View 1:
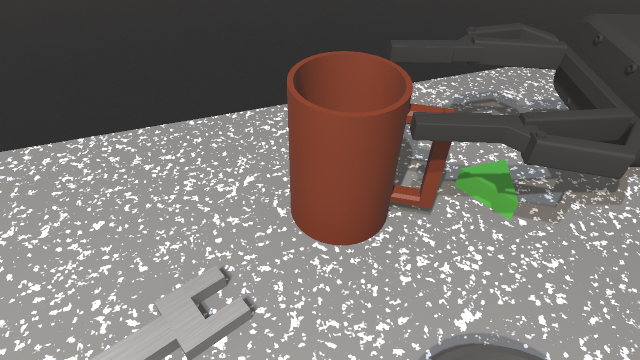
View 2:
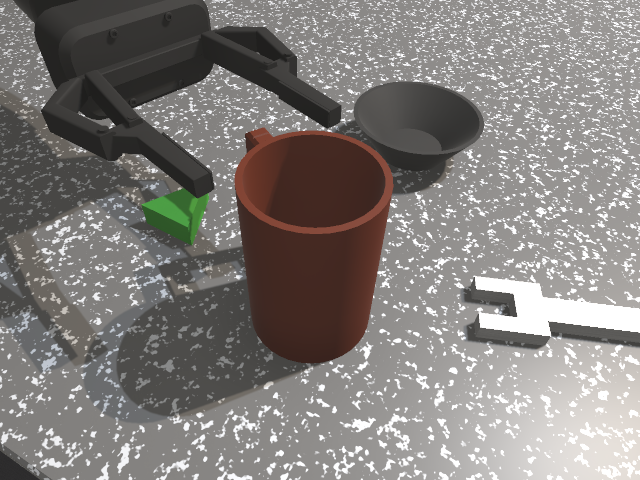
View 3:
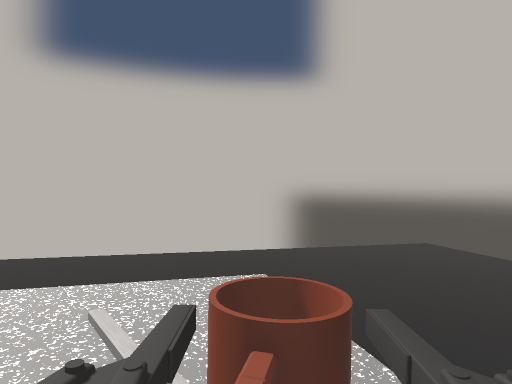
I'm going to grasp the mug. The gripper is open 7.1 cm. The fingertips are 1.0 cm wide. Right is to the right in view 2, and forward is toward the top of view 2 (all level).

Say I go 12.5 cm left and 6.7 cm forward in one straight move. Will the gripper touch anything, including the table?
No.
